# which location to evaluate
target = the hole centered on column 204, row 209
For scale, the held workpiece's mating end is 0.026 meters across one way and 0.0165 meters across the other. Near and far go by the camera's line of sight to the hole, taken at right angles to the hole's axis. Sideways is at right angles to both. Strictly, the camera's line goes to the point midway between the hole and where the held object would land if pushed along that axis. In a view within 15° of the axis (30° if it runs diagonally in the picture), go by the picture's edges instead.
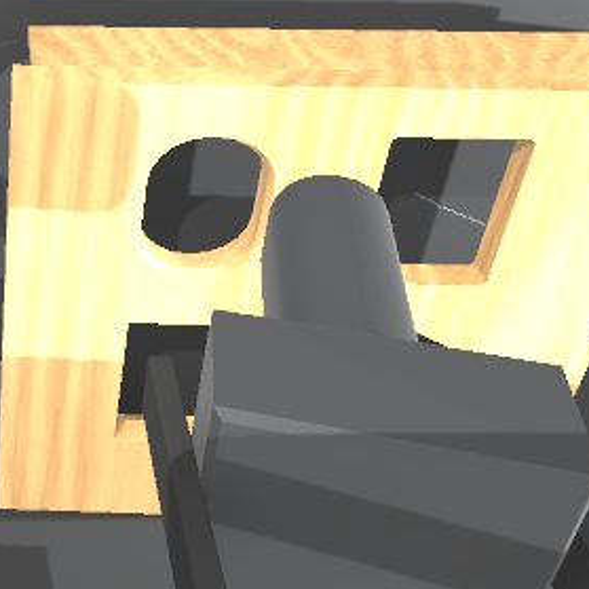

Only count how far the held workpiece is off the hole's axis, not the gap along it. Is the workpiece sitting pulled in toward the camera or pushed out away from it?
Pulled in toward the camera, 3.9 mm.
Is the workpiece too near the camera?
Yes
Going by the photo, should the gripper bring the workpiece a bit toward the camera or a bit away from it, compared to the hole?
A bit away from the camera, 3.9 mm.
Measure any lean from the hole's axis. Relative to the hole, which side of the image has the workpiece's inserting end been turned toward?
Right
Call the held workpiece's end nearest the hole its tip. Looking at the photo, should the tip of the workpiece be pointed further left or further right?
It should be pointed further left.
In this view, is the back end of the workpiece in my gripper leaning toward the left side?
Yes
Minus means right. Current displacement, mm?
-15.5 mm
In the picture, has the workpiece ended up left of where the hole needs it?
No
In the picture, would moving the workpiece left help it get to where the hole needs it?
Yes
